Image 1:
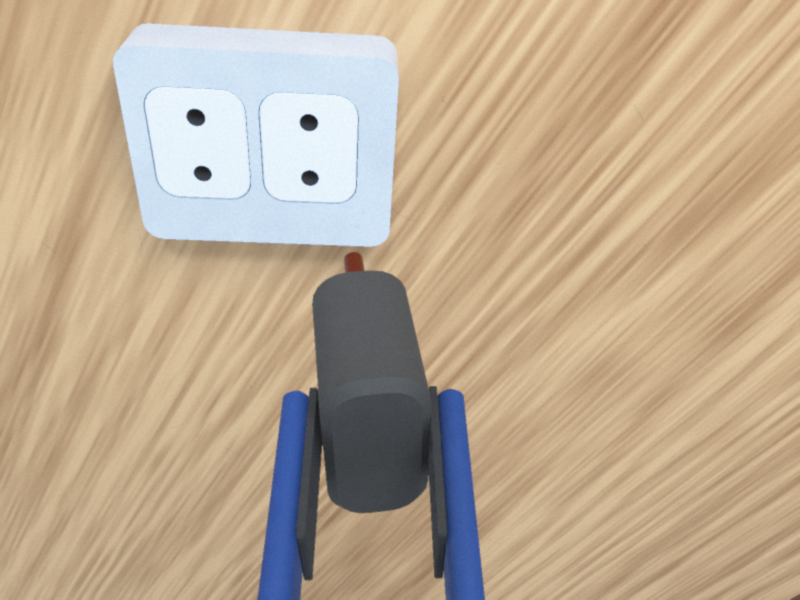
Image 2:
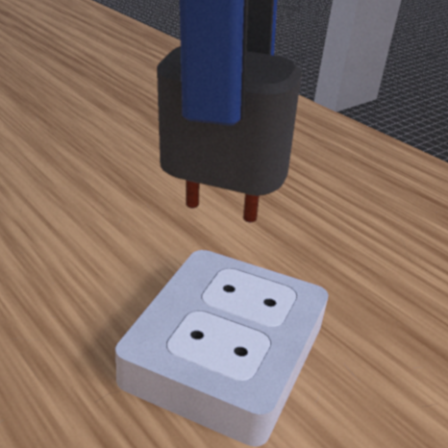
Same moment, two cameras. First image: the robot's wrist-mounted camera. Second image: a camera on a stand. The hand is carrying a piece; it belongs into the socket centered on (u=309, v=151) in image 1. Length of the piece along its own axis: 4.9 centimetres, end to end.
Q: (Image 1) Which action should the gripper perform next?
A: Tilt the piece's rear end 7 deg to the left, pivoting on its tip. Roll it 3 deg clockwise, as seen from its rear end. Shift the piece 15.7 mm to the left and 2.3 mm away from the viewer. Then guide it straight in.
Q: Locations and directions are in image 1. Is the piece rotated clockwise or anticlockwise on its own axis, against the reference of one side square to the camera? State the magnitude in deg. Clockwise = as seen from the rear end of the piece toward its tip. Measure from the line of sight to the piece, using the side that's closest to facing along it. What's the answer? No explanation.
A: 4 deg clockwise
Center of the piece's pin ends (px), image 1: (354, 291)
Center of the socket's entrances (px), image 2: (218, 343)
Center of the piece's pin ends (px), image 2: (220, 212)
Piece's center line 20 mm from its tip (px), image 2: (223, 158)
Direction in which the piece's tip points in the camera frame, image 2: [0.06, 0.73, 0.68]
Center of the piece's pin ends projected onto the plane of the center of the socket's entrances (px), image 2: (204, 369)
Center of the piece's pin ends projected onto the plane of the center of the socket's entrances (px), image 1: (360, 150)
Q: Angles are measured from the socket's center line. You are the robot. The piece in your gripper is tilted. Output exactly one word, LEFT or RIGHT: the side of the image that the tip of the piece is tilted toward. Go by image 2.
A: RIGHT
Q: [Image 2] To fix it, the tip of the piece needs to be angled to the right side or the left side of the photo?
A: It needs to be angled to the left side.
